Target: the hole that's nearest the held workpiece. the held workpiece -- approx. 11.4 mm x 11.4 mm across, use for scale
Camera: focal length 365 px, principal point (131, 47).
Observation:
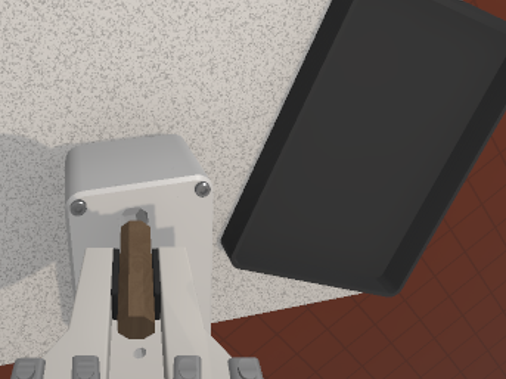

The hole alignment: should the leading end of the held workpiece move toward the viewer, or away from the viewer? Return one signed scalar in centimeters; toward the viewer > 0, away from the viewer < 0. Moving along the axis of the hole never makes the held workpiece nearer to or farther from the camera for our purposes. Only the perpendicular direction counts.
0.0
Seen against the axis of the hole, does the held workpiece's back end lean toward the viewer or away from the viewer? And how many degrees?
Away, 8 deg
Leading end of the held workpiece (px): (135, 231)
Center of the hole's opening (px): (133, 220)
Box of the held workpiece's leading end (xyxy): [120, 220, 150, 241]
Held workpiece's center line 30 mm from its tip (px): (136, 313)
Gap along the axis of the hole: 0.6 cm
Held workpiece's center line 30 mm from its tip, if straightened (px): (152, 300)
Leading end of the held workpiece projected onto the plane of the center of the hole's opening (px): (133, 221)
